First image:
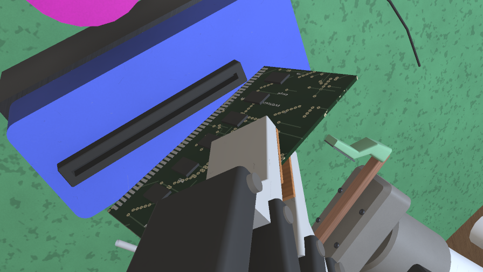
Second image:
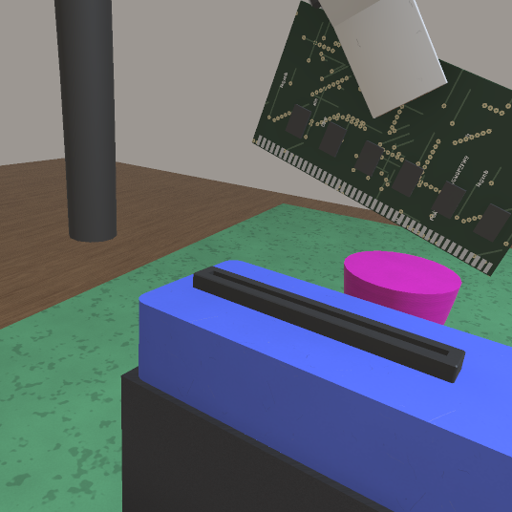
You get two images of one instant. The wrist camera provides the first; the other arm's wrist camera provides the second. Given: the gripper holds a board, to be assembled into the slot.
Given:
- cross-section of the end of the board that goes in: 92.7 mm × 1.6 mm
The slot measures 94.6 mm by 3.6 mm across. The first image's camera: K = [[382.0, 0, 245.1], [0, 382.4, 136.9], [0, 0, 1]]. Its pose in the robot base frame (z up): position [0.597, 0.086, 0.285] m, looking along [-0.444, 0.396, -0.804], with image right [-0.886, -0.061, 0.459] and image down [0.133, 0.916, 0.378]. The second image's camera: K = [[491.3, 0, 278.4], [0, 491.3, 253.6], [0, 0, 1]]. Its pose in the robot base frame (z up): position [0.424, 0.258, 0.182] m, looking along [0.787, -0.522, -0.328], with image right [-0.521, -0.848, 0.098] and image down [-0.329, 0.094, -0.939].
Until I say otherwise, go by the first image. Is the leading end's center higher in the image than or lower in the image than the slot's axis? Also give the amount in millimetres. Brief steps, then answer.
Leading end at (196,130), slot at (159,122)
Gap along the axis ≈ 38.9 mm
Pushed straight in, it lands at (168,102)
Its miss has a component of 18.4 px toward the top of the picture
Scale that way ≈ 1.88 px/mm
Offset = 18.4 / 1.88 = 9.8 mm
Answer: higher, 9.8 mm
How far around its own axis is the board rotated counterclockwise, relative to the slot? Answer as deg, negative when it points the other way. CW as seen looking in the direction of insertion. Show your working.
Across its leading end, its midline runs from (112,207) to (261,70)
Matched to the slot, that would run from (110,204) to (262,72)
So it's rolled about 2° counterclockwise
Answer: 2
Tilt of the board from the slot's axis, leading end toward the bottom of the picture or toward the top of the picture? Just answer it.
down
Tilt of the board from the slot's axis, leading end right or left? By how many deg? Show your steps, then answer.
Leading end at (196,130)
30 mm back along its center line: (245,146)
If it were straight, that would be at (226,161)
The difference has a component of 21.5 px right
At about 2.6 px/mm, that's 21.5 / 2.6 = 8.3 mm
Its rear end leans asin(8.3 / 30) = 16° that way, so its leading end points left
Answer: left, 16°
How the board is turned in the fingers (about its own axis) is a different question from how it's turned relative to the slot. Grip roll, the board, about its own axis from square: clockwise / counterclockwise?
clockwise
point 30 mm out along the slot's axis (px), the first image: (178,145)
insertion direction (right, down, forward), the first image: [-0.46, -0.38, 0.80]
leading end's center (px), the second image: (360,203)
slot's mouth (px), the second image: (314,307)
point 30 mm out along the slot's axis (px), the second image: (325,226)
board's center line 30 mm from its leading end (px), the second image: (401,118)
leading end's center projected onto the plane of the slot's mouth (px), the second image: (344,308)
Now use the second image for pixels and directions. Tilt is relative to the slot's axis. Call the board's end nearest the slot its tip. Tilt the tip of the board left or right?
Right
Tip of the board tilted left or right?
Left
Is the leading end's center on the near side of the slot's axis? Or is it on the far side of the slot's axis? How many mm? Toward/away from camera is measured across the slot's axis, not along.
far side, 3.2 mm
